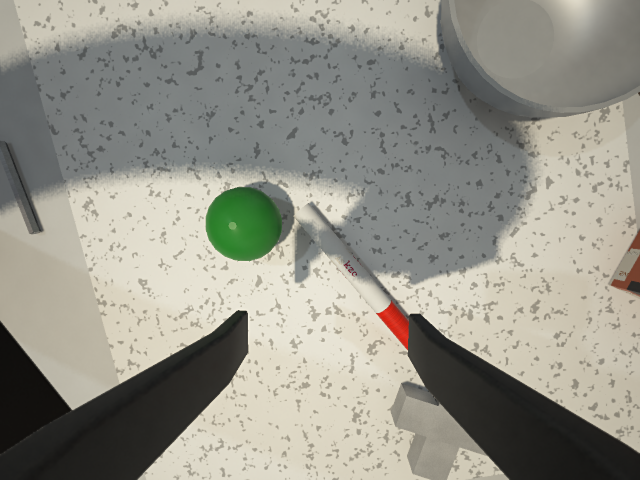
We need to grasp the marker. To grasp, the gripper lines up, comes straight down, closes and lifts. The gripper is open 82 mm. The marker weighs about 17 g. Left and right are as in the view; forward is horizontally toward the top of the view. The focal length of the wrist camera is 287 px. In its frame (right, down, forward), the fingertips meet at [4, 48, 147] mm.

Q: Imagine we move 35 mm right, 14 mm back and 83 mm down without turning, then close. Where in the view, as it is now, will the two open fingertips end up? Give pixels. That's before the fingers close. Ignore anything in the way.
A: [320, 306] and [423, 308]

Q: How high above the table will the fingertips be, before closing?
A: 7 mm

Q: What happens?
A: It's held firmly, and lifts cleanly.

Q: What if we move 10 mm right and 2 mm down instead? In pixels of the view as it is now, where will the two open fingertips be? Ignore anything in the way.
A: [268, 331] and [427, 334]

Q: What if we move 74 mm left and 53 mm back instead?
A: [114, 424] and [264, 429]

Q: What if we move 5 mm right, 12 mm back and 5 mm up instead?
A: [256, 360] and [420, 364]

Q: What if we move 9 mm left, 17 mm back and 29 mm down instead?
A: [246, 340] and [379, 343]
